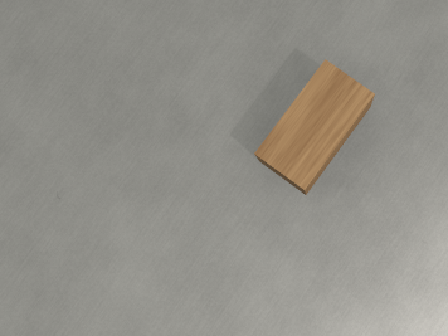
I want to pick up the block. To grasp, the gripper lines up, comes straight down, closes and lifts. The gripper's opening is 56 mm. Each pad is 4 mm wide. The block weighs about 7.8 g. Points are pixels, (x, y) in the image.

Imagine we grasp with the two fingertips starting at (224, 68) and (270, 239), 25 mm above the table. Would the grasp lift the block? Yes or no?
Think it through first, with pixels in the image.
Way in: clear.
Between the pads: nothing. They close 10 mm short of it.
Answer: No
